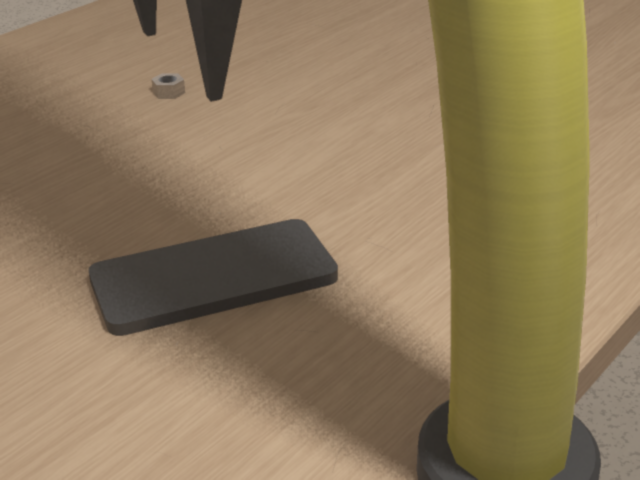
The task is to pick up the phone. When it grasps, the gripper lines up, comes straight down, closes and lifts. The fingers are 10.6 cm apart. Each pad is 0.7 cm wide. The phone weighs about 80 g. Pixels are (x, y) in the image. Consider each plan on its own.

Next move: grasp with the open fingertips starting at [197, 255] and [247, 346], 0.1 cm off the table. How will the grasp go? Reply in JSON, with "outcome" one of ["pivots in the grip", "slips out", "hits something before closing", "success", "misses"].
{"outcome": "hits something before closing"}

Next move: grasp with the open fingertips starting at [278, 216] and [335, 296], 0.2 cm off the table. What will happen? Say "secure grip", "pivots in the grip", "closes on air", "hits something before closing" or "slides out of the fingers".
secure grip

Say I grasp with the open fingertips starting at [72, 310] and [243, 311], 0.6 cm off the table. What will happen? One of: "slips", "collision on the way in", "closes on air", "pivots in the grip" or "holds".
slips

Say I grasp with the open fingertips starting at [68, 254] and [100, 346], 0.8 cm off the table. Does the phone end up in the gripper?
No.

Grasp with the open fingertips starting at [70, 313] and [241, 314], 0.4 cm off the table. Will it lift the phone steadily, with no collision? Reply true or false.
false

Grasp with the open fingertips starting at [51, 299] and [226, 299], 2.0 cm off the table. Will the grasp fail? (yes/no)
yes
